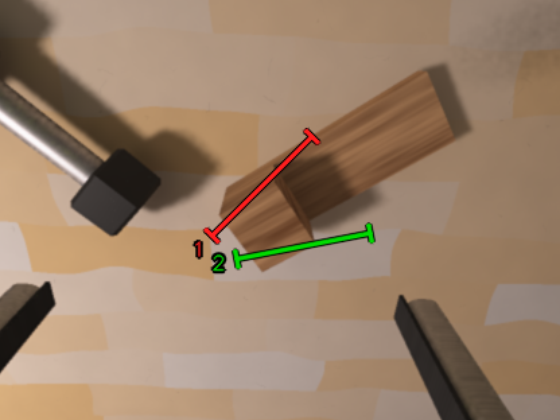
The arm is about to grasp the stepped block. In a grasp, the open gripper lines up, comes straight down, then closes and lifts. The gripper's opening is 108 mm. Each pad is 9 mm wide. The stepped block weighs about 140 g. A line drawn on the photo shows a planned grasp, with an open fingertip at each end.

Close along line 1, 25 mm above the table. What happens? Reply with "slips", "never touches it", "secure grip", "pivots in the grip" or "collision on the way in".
secure grip
